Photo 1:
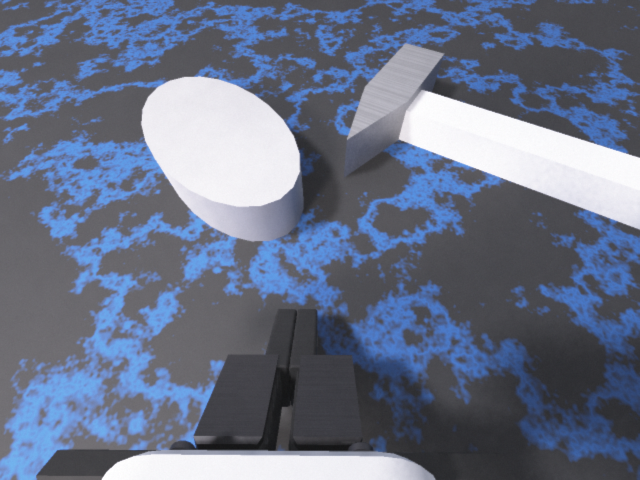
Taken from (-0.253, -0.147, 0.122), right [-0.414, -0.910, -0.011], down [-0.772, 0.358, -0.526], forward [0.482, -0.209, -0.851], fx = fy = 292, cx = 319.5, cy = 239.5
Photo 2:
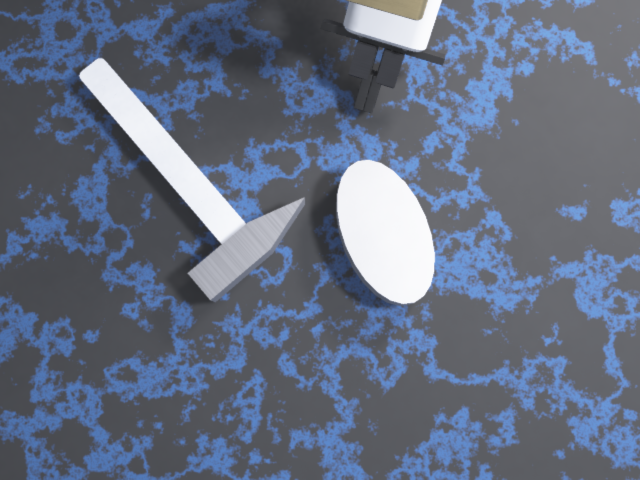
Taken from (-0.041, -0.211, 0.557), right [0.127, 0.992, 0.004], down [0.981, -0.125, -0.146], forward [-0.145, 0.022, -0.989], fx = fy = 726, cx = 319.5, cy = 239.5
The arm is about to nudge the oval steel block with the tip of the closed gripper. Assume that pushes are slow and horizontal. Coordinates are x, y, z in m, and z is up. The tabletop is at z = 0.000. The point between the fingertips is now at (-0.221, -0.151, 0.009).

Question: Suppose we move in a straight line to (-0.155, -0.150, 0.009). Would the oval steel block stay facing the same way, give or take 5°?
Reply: Yes.

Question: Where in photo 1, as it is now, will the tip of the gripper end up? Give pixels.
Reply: (245, 203)

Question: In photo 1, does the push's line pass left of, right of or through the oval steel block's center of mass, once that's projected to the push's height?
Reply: Through it

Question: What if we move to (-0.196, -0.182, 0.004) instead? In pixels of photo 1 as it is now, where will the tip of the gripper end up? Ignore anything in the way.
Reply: (339, 251)
